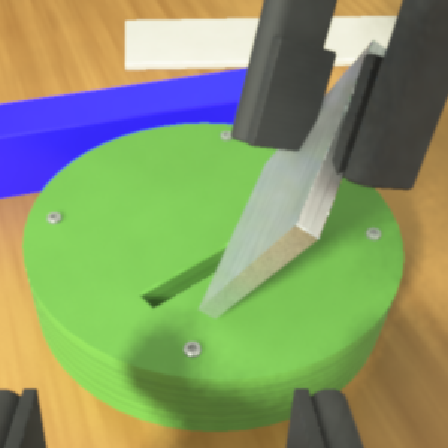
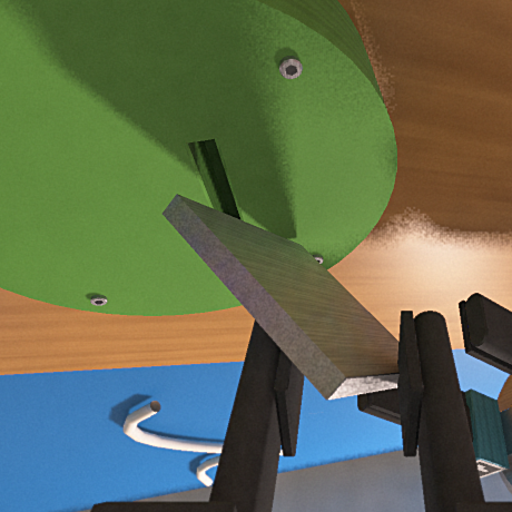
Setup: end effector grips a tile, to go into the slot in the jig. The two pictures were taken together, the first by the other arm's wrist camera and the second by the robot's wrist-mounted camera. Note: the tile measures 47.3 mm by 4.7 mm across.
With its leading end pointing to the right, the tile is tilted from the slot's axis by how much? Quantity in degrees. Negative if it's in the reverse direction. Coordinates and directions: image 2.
-29

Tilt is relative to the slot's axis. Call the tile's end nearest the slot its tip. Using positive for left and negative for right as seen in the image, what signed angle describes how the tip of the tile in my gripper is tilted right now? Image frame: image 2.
29°

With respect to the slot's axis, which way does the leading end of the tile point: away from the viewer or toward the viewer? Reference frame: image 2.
away

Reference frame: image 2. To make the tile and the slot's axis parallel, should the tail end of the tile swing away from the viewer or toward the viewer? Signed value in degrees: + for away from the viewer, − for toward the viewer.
5

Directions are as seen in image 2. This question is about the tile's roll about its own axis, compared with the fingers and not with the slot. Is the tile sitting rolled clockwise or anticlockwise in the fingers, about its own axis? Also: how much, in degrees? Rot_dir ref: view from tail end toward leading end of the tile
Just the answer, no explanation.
anticlockwise, 31°

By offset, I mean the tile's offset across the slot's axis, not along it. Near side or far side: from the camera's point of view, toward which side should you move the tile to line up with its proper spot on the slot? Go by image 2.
Far side

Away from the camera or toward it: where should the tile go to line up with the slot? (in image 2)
Away from it

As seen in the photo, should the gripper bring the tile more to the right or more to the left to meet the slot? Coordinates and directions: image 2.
It should bring it more to the left.

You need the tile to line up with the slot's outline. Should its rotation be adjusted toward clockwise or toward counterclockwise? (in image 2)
It should be adjusted toward clockwise.
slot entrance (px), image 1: [219, 258]
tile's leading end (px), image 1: [241, 237]
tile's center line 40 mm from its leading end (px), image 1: [326, 153]
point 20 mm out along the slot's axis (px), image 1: [224, 196]
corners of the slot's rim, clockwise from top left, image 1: [141, 294], [277, 216], [290, 226], [154, 306]
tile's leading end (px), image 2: [243, 231]
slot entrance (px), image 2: [227, 216]
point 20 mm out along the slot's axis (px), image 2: [236, 288]
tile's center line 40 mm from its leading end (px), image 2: [362, 355]
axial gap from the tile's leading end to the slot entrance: 7.8 mm
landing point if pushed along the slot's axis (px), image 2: [240, 204]
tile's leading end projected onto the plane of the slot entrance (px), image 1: [238, 260]

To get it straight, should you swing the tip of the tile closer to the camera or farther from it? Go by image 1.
closer
